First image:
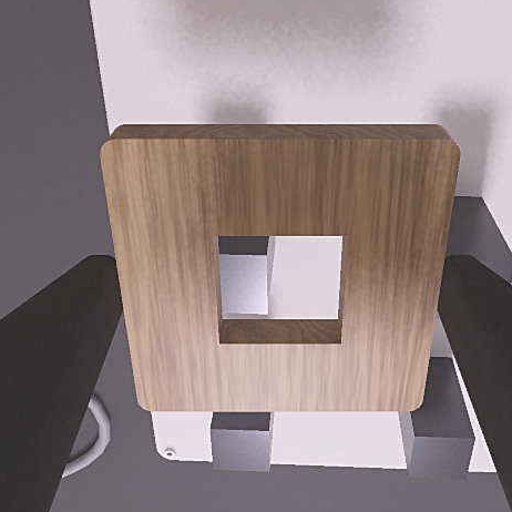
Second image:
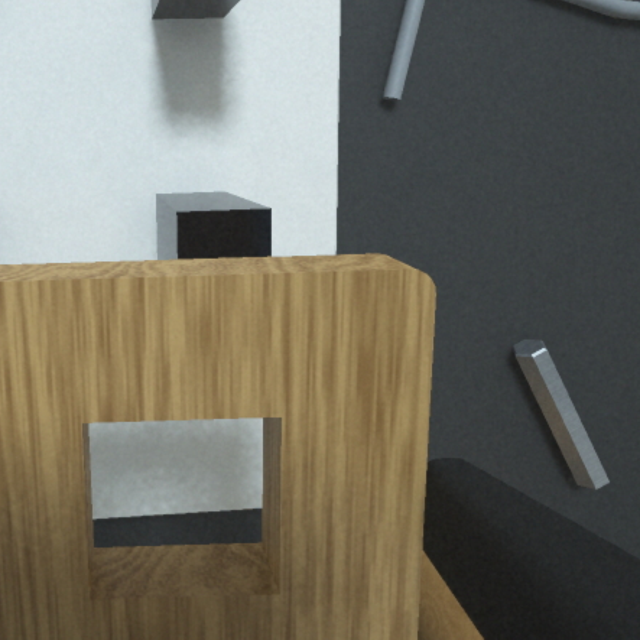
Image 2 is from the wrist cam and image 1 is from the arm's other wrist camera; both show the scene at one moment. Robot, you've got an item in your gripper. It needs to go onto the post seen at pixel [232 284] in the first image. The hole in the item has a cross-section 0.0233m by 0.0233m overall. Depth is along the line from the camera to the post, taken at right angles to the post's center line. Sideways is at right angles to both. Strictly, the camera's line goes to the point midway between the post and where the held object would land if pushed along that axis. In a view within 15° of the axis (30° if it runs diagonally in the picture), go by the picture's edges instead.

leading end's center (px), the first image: (280,269)
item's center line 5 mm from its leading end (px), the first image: (280,283)
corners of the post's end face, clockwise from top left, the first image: (195,253), (266,255), (267,314), (199,312)
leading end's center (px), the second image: (176,467)
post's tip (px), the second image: (224,257)
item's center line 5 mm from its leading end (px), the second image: (180,492)
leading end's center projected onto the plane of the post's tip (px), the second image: (155,376)
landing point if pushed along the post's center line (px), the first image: (286,205)
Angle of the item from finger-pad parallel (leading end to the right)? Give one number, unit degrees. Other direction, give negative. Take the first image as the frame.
0
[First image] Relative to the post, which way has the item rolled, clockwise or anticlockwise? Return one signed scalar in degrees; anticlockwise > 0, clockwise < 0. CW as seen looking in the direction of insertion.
0
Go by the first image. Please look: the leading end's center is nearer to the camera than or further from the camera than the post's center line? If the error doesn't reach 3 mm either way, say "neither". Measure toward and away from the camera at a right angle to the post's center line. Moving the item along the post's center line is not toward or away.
nearer
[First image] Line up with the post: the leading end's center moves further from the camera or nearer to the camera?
further
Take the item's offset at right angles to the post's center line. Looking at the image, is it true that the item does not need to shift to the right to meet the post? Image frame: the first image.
Yes
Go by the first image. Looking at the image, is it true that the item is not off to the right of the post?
No
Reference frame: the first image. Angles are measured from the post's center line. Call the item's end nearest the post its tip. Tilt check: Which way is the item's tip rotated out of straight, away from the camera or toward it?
The tip is rotated 2° away from the camera.
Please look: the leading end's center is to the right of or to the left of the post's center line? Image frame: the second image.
left
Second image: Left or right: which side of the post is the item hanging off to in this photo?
left
